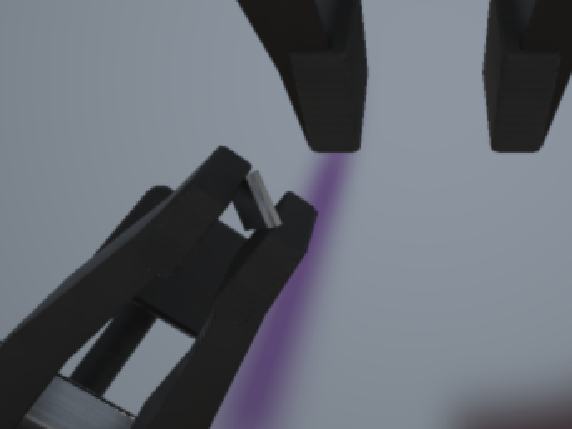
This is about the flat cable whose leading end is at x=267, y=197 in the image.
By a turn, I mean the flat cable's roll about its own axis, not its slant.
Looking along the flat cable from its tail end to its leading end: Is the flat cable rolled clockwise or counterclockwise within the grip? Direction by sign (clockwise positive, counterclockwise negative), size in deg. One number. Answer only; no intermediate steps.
-31
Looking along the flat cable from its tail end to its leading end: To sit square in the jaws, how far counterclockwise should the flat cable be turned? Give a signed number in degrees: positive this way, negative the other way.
-31
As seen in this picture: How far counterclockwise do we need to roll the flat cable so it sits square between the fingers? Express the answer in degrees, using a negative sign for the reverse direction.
+31
